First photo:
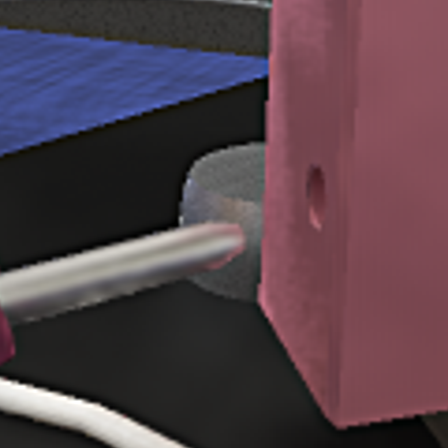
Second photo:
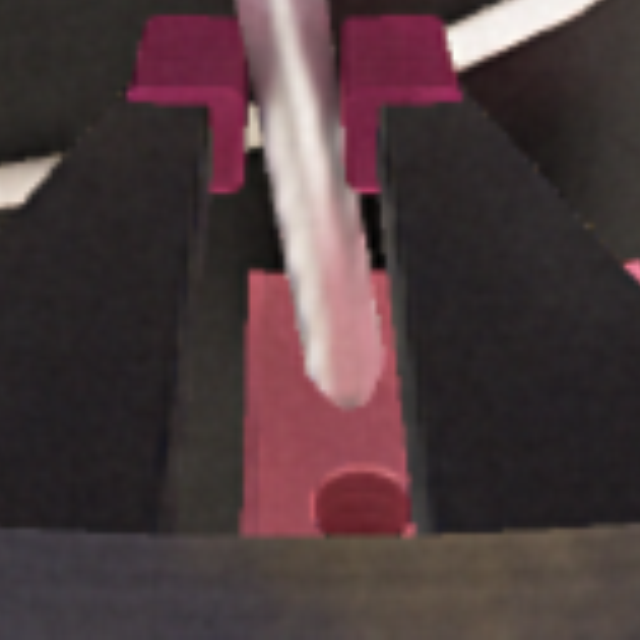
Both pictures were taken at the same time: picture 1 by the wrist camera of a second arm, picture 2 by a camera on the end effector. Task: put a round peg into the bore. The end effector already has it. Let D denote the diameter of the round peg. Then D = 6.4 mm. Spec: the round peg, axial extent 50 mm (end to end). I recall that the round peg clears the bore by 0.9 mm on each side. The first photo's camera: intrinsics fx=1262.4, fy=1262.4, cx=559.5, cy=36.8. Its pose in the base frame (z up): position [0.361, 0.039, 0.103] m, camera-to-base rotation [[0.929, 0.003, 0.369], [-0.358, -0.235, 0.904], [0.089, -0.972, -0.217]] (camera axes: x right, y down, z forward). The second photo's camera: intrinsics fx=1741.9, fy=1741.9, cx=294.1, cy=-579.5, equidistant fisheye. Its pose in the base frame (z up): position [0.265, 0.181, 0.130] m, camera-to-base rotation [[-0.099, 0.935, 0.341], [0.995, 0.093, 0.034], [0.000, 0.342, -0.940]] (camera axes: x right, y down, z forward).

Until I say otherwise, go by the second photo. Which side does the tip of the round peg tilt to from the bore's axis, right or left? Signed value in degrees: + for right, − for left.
8.3
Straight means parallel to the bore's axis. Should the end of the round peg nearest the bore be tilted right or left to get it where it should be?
left
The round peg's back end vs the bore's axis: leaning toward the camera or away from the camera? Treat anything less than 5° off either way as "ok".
Away
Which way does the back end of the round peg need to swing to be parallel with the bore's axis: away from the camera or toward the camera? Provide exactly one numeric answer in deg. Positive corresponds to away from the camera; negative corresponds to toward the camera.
-6.7
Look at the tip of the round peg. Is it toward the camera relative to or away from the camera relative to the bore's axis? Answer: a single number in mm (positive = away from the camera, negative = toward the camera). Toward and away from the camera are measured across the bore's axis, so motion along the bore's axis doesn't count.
4.5
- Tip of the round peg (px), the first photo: (240, 237)
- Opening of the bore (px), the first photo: (316, 195)
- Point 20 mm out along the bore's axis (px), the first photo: (162, 207)
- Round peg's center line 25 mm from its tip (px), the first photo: (41, 290)
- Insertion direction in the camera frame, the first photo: [0.89, -0.02, 0.46]
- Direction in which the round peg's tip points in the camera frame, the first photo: [0.82, -0.17, 0.54]
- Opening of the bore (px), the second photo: (362, 504)
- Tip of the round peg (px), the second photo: (350, 394)
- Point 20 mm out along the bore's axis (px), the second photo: (368, 364)
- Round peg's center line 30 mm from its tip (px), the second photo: (300, 114)
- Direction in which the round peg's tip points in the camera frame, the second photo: [0.14, 0.97, 0.22]
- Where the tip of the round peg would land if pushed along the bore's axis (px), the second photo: (348, 463)
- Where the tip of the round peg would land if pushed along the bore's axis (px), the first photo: (316, 230)
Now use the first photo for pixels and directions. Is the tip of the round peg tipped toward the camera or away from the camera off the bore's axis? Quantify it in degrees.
Away, 4.8°
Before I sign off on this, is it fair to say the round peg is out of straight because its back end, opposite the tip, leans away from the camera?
No
